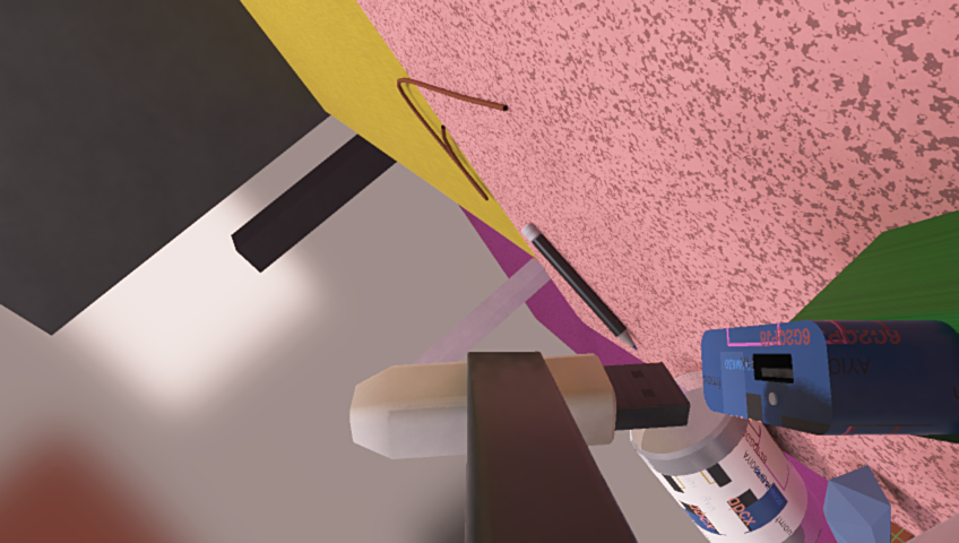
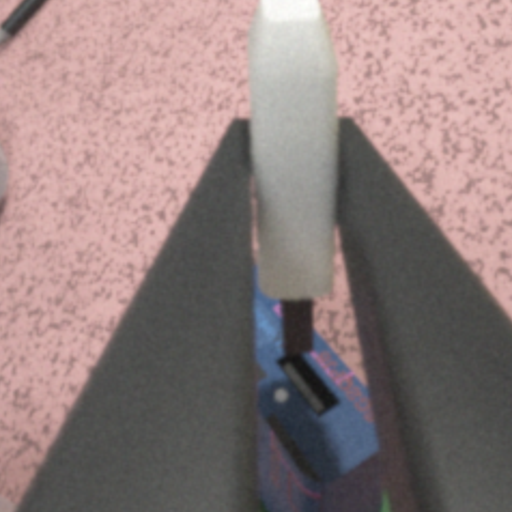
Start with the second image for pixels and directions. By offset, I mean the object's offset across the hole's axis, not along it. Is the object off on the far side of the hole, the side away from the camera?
No
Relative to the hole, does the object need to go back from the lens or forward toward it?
Back from the lens, 3 mm.
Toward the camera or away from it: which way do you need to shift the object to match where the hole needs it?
Away
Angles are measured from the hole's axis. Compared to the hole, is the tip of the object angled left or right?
Right.
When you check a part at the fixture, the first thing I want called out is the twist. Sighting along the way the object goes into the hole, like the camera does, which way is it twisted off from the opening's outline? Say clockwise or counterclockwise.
clockwise
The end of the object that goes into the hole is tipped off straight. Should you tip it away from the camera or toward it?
toward
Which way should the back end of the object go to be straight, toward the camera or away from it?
Away from the camera, by 2.3°.
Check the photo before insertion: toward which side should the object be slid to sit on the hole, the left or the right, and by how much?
The right, 2 mm
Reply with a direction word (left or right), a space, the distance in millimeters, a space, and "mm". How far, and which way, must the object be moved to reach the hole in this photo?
right 2 mm
